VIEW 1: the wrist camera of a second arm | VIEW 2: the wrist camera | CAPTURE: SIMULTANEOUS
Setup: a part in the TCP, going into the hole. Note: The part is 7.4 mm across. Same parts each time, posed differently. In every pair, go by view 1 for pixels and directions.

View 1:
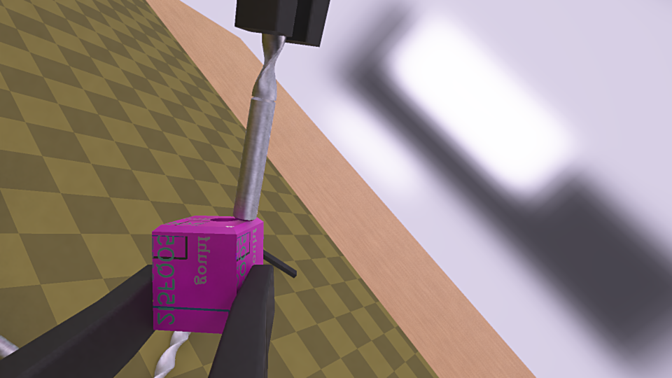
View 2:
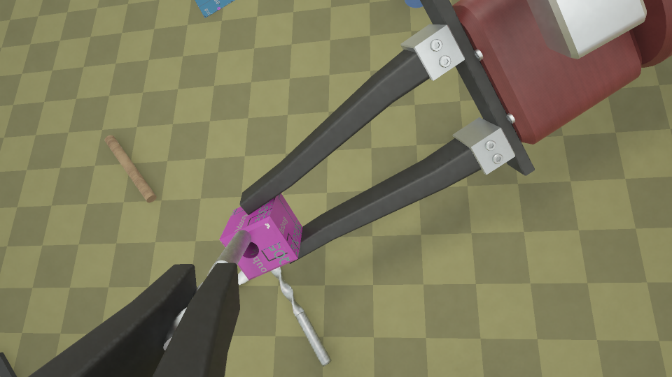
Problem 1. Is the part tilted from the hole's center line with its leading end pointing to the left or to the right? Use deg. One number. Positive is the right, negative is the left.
-8
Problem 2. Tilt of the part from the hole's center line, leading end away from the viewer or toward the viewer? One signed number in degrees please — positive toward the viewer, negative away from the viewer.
-10

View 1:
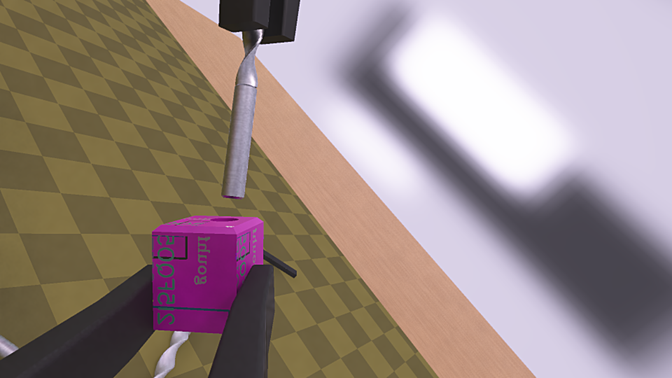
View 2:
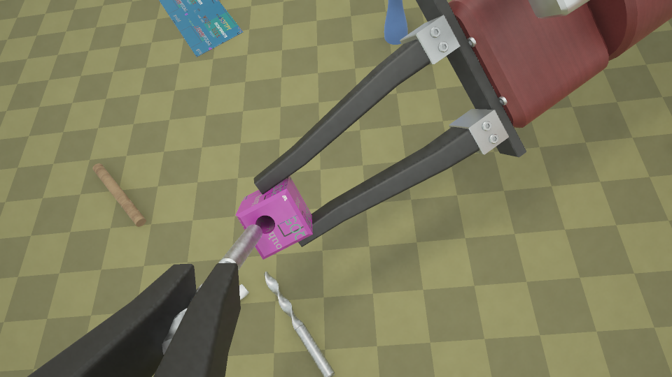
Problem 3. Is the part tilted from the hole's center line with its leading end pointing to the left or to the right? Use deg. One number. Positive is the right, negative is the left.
-7
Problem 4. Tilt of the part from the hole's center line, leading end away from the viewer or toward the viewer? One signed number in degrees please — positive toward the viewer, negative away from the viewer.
+6

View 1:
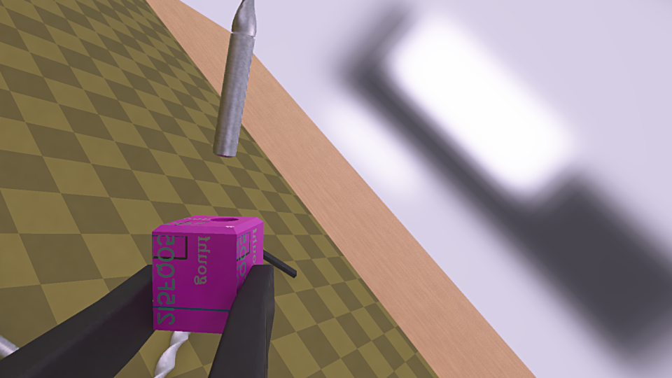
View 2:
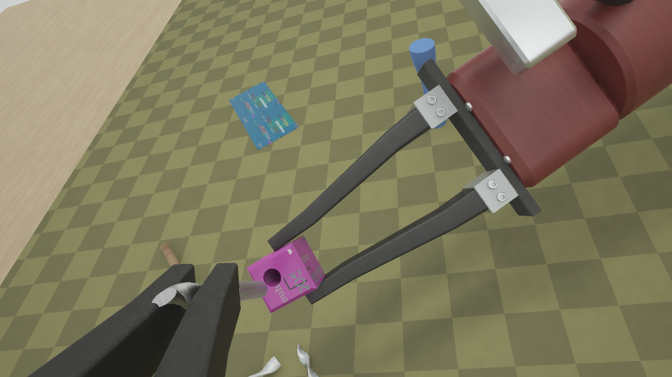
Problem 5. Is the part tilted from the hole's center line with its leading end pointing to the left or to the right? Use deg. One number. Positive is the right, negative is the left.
-9
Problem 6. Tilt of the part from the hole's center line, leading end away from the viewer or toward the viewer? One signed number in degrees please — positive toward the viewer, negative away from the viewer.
-10

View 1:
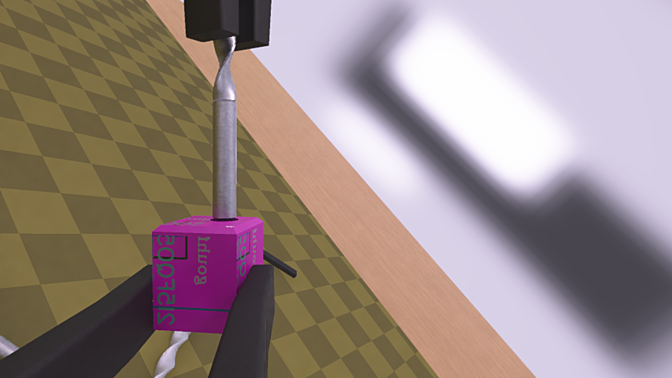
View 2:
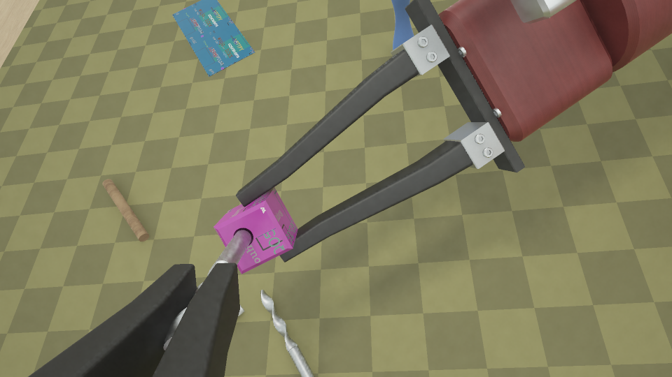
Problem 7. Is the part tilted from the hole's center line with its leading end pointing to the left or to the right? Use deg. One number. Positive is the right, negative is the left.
0
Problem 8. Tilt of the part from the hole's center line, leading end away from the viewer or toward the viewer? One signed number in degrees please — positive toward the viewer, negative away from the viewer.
0

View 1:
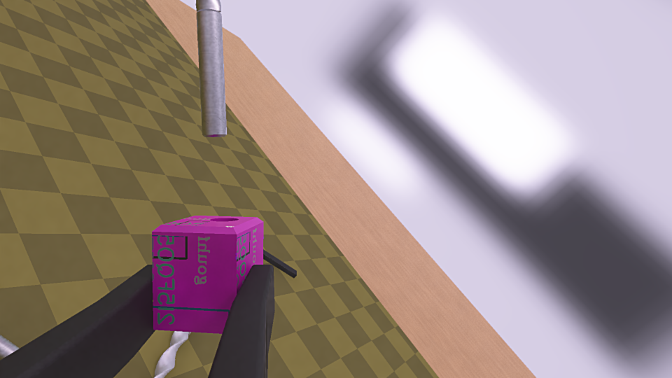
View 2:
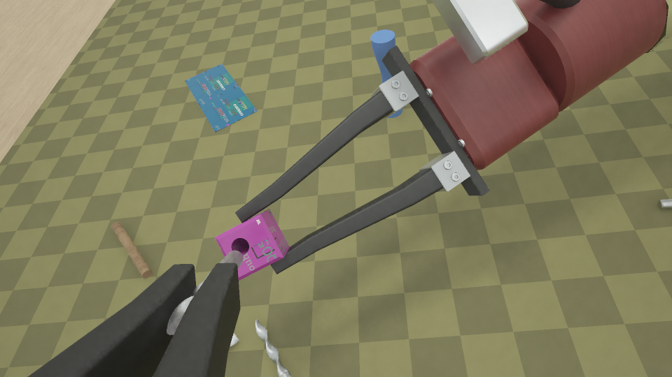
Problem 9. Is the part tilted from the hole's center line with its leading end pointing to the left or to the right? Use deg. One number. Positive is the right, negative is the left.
+3
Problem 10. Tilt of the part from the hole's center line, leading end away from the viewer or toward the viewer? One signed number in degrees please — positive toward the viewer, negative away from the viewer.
-2

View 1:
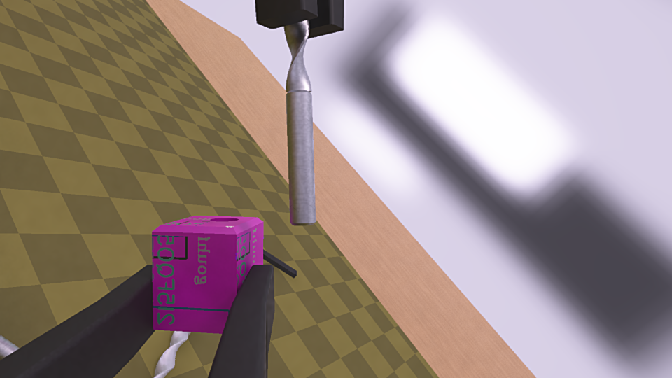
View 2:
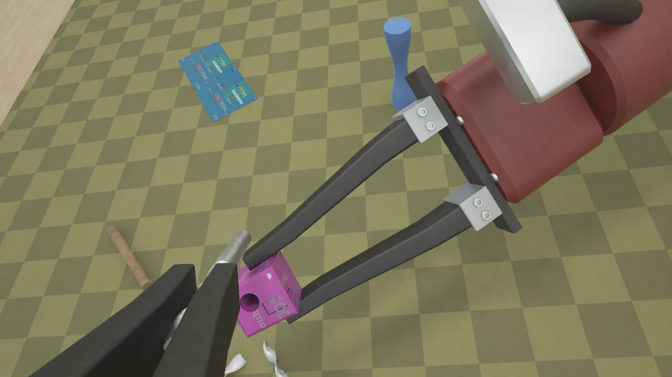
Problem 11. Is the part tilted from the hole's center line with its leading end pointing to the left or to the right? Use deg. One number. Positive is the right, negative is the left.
+2
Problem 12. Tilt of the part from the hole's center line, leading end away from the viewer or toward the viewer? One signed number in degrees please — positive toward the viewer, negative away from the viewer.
+2
